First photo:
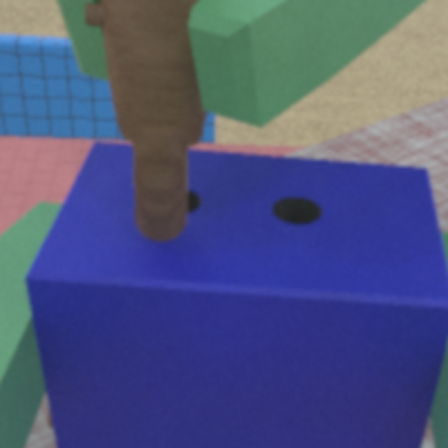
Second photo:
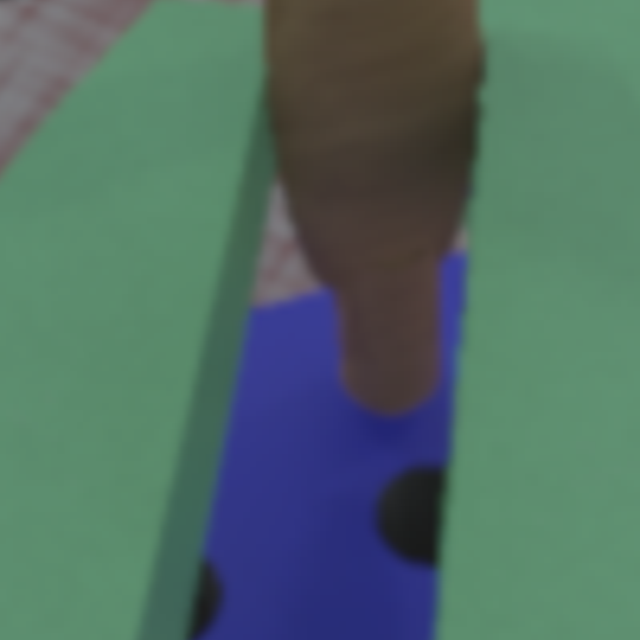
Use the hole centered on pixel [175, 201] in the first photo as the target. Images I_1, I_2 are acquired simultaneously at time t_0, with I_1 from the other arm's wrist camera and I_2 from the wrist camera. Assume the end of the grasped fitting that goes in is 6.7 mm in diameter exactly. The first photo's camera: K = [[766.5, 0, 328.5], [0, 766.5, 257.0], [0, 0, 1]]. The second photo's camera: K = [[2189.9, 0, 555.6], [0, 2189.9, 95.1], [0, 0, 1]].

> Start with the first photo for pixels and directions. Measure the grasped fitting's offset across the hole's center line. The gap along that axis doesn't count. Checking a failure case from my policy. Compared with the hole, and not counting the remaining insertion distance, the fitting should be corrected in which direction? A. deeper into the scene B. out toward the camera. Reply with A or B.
A
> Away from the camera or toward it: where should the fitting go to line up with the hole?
Away from it
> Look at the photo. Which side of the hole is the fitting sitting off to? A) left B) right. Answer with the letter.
A
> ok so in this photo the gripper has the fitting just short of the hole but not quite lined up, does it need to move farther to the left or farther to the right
farther to the right
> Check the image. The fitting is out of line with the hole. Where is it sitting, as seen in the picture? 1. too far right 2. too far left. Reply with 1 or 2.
2
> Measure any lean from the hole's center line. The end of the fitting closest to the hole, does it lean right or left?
It leans left.
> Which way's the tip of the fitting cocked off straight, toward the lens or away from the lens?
Away
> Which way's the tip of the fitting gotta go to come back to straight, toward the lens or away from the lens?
Toward
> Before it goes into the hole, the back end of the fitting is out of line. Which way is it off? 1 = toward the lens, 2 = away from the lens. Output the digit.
1
